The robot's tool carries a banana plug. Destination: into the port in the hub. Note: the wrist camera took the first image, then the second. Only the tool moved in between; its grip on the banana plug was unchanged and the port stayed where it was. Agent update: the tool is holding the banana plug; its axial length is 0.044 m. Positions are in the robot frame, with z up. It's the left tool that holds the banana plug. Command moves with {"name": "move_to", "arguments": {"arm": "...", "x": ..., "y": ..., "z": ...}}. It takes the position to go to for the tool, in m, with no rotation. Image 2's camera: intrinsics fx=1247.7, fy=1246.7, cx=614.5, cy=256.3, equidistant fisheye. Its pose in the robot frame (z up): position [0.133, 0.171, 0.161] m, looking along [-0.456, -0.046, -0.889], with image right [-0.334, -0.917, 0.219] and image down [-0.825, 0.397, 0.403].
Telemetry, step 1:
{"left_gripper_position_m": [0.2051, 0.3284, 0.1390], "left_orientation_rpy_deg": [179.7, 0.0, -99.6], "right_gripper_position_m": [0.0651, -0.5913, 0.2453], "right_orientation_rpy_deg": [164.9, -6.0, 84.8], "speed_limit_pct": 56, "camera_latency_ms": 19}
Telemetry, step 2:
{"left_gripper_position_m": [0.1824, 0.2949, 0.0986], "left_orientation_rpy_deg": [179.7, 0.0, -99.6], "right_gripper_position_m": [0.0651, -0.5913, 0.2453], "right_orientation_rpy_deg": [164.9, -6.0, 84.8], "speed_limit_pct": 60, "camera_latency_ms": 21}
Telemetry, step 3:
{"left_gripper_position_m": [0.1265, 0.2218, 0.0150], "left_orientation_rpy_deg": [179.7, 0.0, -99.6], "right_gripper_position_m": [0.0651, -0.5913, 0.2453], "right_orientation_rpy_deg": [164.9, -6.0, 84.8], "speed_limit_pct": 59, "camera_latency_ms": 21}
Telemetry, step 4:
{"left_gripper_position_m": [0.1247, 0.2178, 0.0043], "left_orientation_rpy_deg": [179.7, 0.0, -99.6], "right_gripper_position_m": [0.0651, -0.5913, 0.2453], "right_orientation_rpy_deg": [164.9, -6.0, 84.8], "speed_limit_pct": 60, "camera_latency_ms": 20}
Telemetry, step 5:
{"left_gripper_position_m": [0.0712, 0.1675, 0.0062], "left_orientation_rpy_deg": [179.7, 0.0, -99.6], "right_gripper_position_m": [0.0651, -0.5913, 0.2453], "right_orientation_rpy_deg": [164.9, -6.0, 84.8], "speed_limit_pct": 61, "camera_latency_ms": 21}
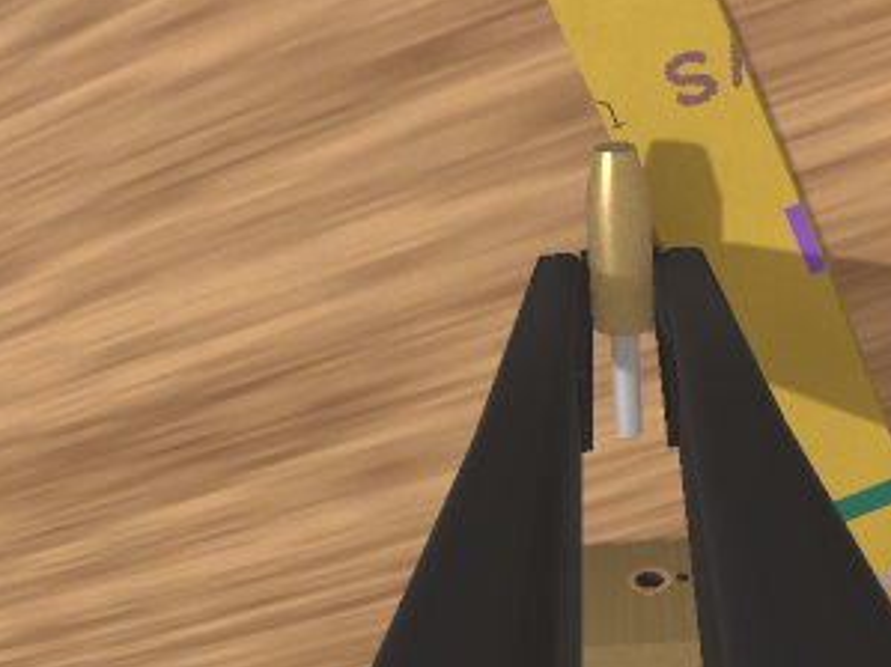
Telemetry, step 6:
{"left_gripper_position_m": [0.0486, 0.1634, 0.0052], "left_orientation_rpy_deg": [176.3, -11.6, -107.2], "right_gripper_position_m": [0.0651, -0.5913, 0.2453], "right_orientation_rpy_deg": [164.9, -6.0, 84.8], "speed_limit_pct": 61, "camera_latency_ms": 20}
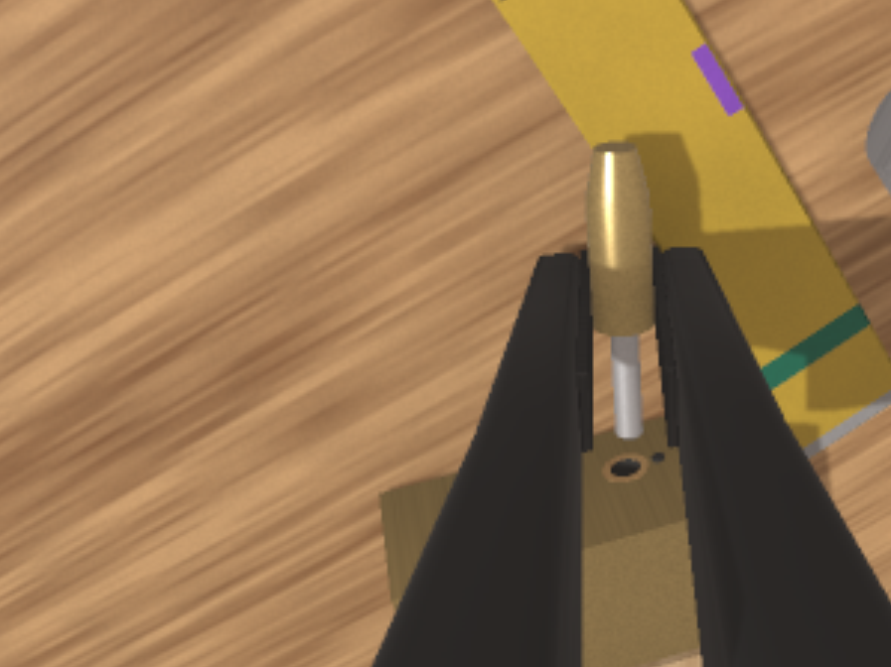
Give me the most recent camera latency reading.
20 ms

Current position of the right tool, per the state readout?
[0.0651, -0.5913, 0.2453]

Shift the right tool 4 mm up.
{"name": "move_to", "arguments": {"arm": "right", "x": 0.0651, "y": -0.5913, "z": 0.2493}}
